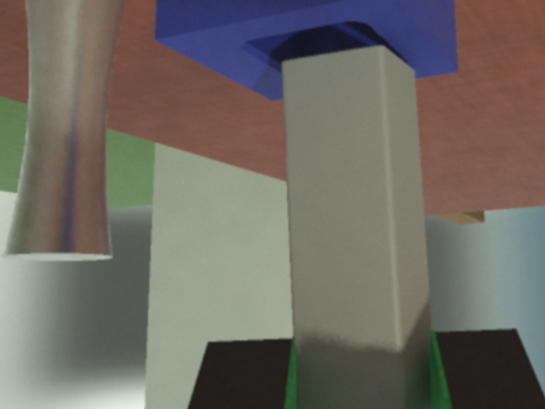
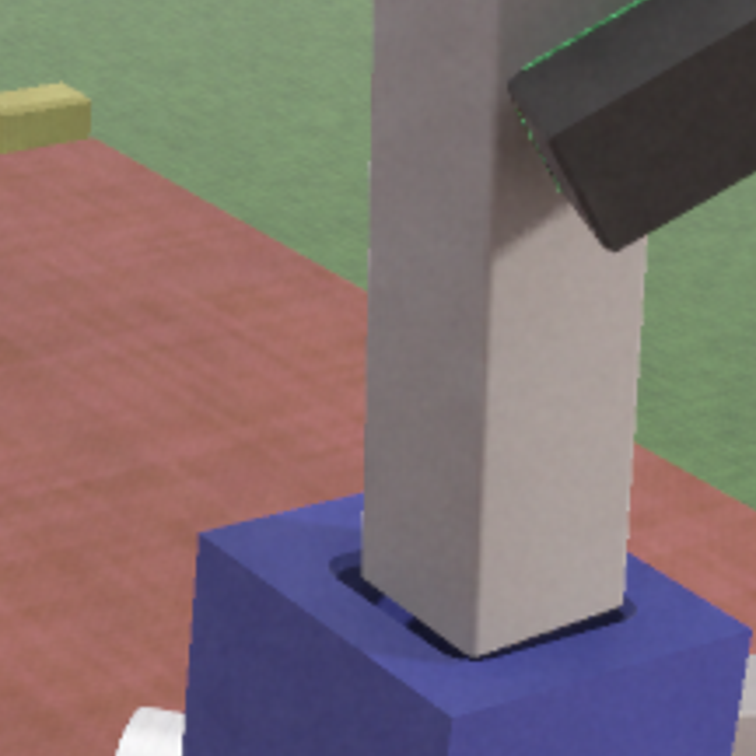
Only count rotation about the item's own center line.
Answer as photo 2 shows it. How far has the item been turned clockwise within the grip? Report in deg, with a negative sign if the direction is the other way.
-22
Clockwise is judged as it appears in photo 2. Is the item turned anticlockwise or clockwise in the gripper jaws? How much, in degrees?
22° anticlockwise
